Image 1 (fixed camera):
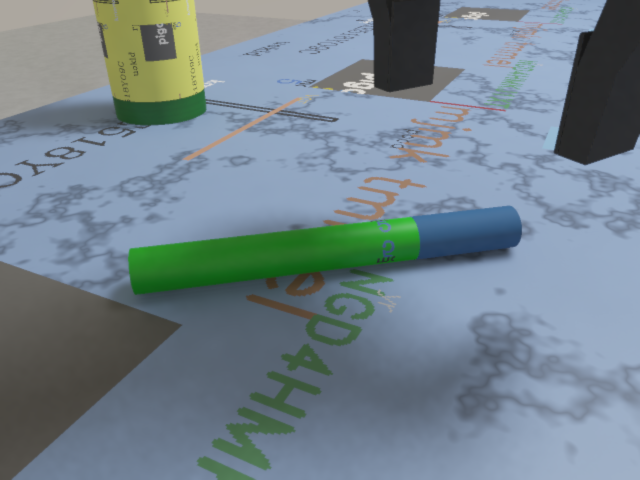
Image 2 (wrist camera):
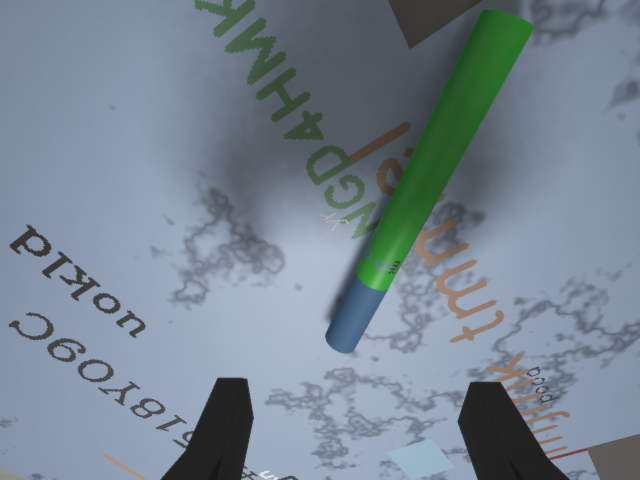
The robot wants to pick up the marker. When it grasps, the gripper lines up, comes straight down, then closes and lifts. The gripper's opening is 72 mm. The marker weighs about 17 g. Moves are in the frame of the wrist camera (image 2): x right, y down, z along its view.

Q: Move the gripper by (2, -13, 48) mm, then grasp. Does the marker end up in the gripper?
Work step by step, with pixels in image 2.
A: Open fingertips: (274, 323) and (423, 325)
Their height above the table: 7 mm
Way in: clear.
The fingers overlap it by 9 mm from their tips.
Width at the pads: 22 mm
Once gripped, the pads press on it head-on.
Weight: about 17 g
Center of mass: (402, 220), 61 mm horizontally from the middle of where it's gripped
The pads can hold that.
Answer: Yes
